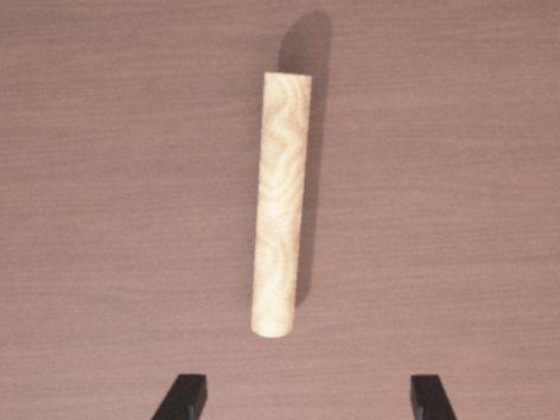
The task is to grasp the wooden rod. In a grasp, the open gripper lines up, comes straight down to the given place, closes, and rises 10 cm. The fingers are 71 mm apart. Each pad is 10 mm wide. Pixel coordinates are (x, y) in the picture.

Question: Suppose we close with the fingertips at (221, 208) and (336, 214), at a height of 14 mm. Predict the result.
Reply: It's held firmly, and lifts cleanly.
